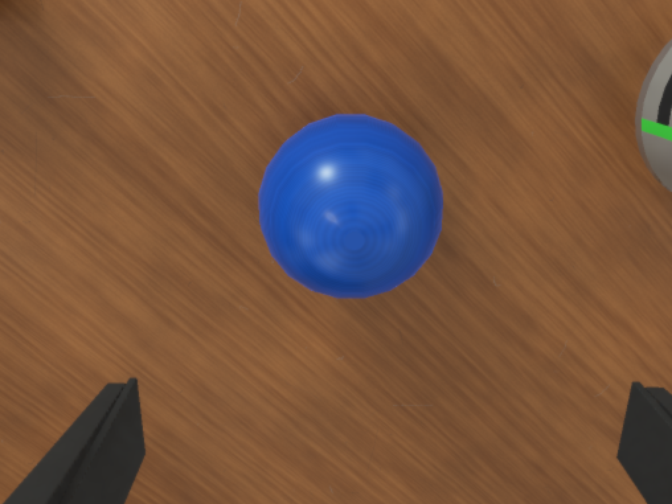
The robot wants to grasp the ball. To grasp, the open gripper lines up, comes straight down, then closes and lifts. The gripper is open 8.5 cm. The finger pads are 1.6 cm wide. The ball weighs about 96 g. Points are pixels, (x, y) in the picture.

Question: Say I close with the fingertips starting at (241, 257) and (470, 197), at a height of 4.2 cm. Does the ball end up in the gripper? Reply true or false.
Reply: true
